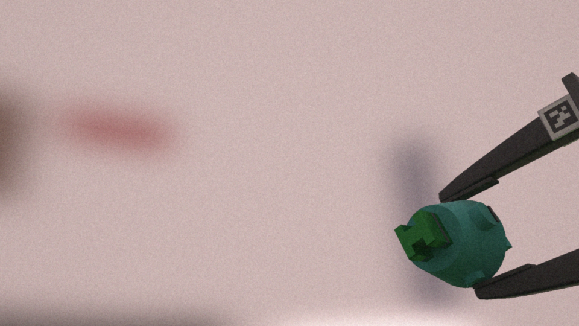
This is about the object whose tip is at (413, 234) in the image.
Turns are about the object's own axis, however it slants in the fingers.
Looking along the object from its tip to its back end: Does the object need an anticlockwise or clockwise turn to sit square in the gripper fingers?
clockwise
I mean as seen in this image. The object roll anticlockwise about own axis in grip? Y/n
yes
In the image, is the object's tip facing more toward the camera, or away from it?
toward
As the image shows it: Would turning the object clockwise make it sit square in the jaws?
yes
